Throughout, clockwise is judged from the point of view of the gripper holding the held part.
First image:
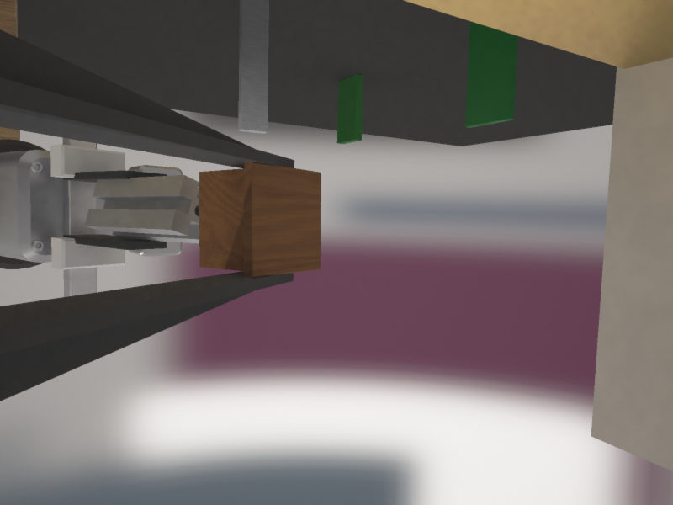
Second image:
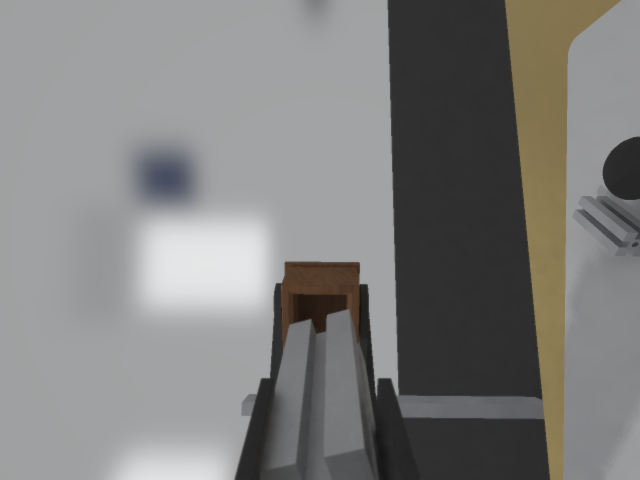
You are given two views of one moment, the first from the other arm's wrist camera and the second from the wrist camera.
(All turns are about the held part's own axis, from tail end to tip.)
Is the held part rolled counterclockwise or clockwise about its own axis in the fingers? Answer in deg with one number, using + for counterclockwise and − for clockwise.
17
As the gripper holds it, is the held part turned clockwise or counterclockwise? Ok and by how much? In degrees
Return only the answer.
17 deg counterclockwise
